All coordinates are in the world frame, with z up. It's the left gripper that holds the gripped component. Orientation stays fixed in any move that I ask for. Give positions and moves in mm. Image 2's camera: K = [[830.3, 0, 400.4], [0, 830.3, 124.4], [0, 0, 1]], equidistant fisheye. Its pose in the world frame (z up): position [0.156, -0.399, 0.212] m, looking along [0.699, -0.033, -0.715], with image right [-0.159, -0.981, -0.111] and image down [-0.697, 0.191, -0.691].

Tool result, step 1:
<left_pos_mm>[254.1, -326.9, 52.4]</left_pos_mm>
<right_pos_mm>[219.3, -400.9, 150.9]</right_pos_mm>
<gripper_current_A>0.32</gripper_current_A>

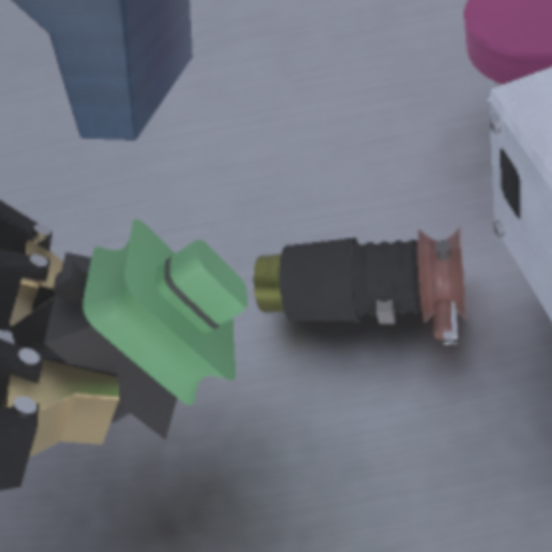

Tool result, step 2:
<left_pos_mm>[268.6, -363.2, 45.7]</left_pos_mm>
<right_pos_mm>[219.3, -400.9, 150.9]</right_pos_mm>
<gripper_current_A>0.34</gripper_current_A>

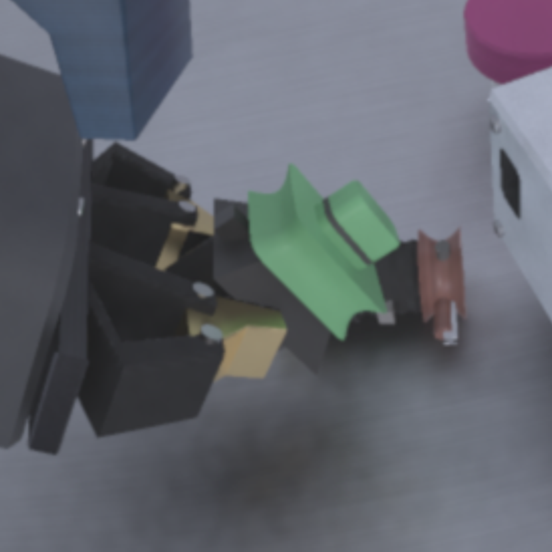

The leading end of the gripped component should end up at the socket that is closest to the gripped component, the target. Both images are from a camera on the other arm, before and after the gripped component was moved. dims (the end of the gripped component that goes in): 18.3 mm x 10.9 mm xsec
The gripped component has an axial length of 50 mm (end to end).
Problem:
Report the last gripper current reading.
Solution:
0.34 A
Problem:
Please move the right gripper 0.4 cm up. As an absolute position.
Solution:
[219.3, -400.9, 154.9]
